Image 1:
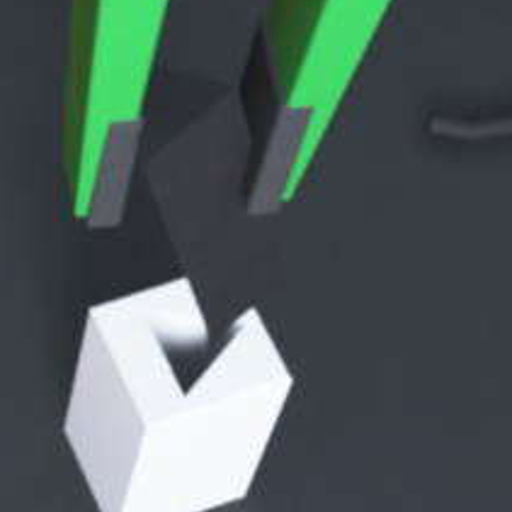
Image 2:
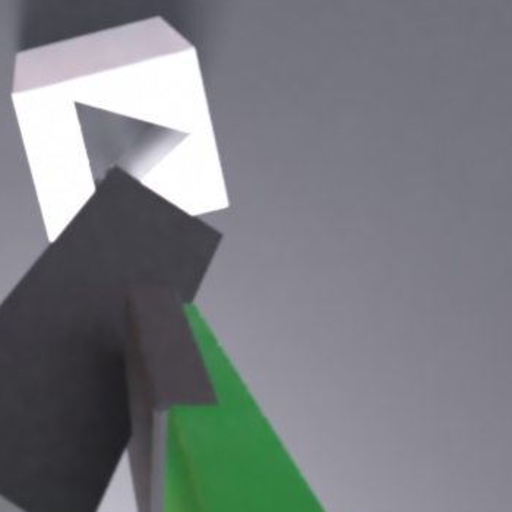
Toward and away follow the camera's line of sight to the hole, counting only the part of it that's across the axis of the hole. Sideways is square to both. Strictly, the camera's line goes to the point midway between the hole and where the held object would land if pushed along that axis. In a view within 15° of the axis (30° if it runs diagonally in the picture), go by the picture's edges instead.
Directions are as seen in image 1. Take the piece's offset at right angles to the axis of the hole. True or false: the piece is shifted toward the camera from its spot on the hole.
True
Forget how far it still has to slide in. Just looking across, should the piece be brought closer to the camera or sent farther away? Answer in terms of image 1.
farther away
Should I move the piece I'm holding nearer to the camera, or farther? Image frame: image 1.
I should move it farther.
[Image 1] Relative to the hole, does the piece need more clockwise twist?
No.
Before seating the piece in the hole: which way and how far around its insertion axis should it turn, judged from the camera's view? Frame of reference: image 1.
counterclockwise 14°
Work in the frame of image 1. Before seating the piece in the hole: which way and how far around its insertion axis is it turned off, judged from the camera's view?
clockwise 14°
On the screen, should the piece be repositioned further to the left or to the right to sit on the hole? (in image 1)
It should be repositioned further to the left.
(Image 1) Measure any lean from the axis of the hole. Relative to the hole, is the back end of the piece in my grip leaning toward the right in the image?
No
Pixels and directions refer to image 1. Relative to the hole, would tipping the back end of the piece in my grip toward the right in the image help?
Yes
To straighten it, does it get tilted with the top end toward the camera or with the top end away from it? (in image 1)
Top away
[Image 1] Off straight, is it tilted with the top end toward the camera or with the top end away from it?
Top toward
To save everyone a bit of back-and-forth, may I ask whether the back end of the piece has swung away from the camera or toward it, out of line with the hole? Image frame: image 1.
Toward
